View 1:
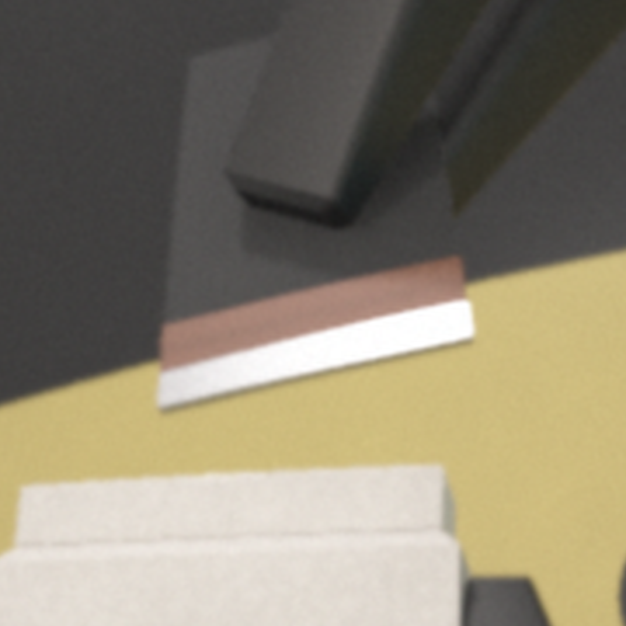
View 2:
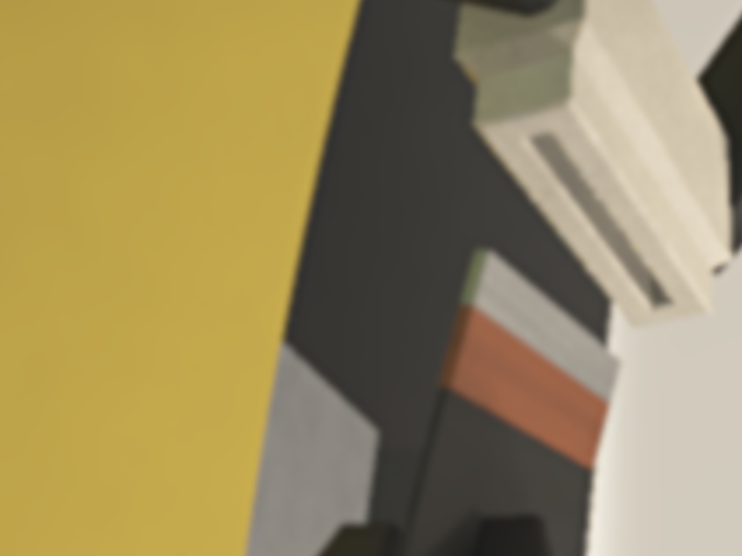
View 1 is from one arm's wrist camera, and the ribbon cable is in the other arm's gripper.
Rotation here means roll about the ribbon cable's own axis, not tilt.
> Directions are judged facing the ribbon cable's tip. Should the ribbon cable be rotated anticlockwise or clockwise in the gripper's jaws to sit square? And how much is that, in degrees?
Anticlockwise, 11°

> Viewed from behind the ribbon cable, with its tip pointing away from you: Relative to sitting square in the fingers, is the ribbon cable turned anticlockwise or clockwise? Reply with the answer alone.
Anticlockwise

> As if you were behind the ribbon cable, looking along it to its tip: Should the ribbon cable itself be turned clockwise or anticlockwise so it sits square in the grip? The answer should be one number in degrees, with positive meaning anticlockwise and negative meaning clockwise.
-11
